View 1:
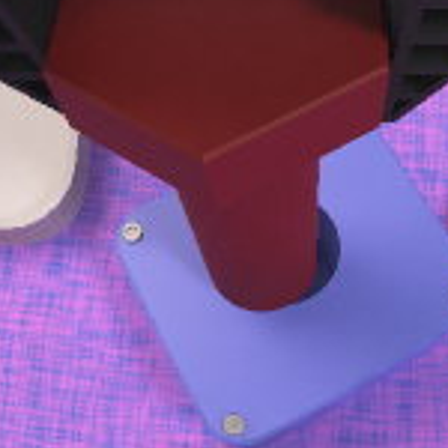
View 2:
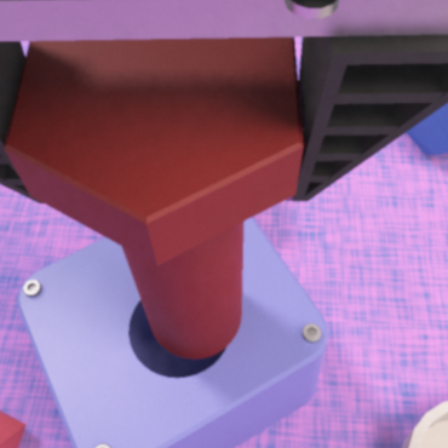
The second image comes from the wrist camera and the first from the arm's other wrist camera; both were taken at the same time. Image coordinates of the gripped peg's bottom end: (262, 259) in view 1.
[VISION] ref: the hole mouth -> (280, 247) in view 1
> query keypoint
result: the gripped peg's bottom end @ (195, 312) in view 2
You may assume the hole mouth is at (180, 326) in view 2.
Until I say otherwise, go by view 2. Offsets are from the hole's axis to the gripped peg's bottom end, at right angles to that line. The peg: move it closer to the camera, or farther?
Closer

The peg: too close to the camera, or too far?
Too far

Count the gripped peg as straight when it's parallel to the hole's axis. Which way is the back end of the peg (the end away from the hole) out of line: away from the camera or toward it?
Toward it

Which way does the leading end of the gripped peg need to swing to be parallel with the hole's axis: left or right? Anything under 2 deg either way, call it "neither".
neither

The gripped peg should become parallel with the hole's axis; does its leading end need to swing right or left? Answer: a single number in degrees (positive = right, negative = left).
1
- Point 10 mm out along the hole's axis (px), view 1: (280, 232)
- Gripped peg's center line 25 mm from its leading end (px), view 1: (254, 214)
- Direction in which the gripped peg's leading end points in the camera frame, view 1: [0.03, 0.52, 0.85]
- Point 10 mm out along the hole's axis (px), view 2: (175, 310)
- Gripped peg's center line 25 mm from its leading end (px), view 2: (189, 272)
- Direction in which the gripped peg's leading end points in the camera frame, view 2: [0.03, 0.52, 0.85]
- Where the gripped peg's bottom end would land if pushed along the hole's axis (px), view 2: (196, 314)
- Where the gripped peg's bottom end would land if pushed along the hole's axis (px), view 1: (262, 261)
